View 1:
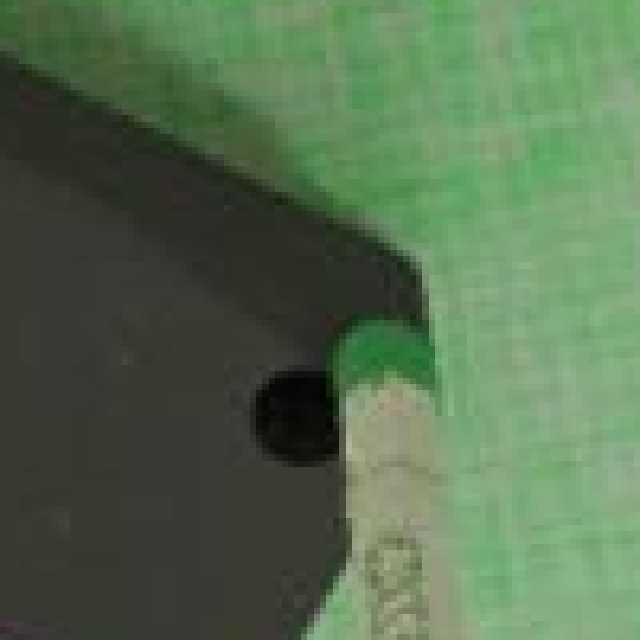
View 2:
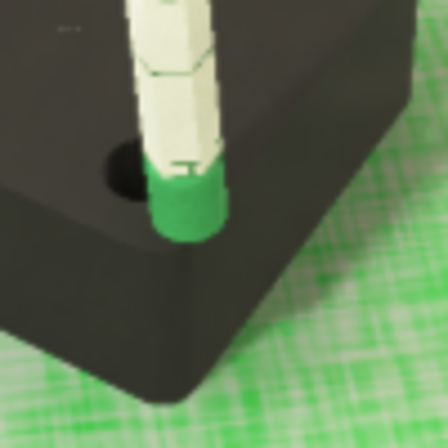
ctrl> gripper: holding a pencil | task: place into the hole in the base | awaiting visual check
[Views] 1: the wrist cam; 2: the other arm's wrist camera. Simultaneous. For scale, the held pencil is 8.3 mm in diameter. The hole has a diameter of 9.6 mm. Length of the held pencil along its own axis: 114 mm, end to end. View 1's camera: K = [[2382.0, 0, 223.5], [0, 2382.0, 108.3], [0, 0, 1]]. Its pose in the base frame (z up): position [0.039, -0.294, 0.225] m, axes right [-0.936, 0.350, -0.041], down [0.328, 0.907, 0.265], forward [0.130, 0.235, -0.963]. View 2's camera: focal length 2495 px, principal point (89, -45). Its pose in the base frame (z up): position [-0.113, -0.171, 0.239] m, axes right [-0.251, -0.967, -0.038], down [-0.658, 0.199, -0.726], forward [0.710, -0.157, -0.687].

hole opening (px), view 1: (303, 417)
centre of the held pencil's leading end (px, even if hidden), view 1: (383, 360)
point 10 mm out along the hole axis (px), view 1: (302, 463)
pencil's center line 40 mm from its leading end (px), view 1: (405, 590)
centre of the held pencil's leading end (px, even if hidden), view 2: (189, 218)
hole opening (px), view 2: (143, 170)
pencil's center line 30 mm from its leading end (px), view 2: (170, 29)
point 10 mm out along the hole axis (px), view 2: (141, 109)
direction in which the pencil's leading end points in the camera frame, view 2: [0.09, 0.72, 0.69]
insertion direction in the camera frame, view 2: [0.04, 0.73, 0.69]
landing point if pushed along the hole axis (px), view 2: (189, 220)
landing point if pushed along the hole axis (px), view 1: (383, 358)

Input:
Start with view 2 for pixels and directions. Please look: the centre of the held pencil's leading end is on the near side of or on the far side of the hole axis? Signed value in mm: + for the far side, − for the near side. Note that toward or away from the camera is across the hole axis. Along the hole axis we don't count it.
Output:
-7.6

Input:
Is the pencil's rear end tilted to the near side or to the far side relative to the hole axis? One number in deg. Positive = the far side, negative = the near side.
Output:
-0.7

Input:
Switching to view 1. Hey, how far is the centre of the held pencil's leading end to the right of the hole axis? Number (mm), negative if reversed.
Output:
+7.2

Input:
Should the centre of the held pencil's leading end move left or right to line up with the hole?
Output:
left
